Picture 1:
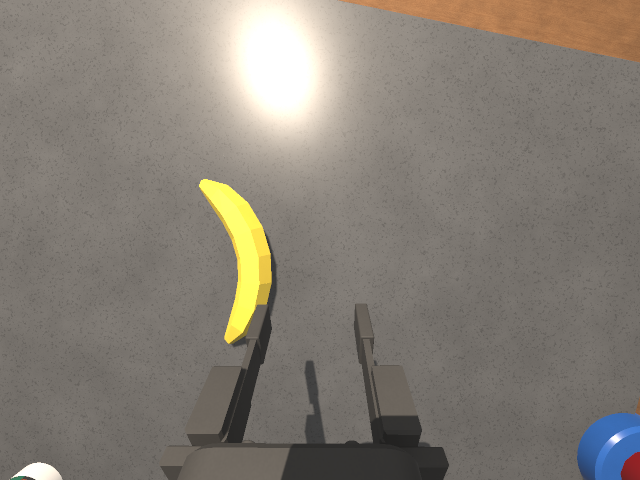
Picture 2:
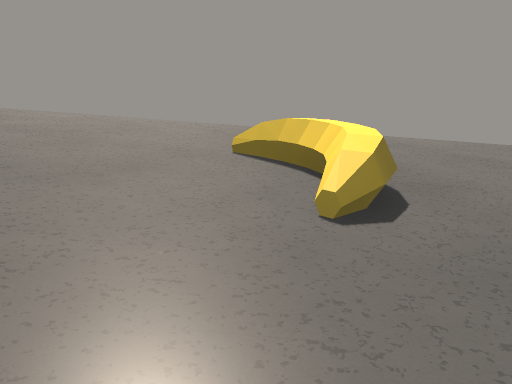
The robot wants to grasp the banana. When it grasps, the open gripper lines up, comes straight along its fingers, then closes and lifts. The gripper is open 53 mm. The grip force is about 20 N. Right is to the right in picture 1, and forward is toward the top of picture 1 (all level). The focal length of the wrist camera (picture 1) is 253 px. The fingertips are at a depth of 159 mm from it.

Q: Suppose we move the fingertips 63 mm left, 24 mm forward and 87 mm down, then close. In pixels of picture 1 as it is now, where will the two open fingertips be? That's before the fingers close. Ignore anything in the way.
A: [226, 262] and [279, 261]

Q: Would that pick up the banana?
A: Yes

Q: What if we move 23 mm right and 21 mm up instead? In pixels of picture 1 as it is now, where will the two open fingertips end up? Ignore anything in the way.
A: [304, 330] and [401, 329]

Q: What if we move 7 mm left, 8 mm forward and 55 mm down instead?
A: [276, 286] and [339, 285]

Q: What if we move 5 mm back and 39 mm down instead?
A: [281, 307] and [348, 306]

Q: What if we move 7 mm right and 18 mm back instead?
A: [281, 345] and [365, 345]

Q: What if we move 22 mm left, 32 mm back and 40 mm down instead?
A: [254, 339] and [321, 339]

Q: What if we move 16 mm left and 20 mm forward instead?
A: [245, 286] and [329, 285]

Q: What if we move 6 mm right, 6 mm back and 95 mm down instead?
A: [297, 292] and [350, 291]

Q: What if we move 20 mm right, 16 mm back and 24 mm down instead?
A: [304, 328] and [378, 328]
